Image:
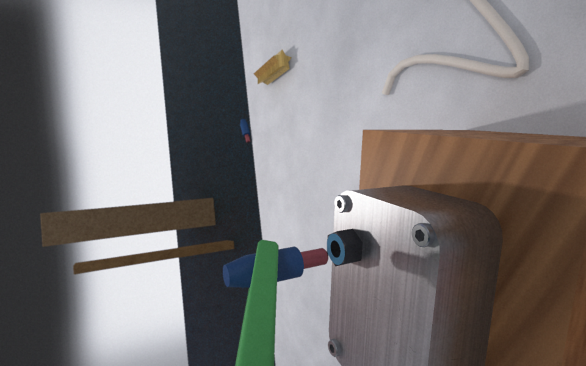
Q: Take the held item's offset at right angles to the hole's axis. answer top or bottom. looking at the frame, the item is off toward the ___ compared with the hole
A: bottom
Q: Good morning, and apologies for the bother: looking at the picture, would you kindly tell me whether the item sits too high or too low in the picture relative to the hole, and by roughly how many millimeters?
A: Too low, by 2 mm
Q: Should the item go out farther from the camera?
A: Yes
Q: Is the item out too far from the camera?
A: No
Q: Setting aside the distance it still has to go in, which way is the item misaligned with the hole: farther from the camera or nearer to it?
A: Nearer
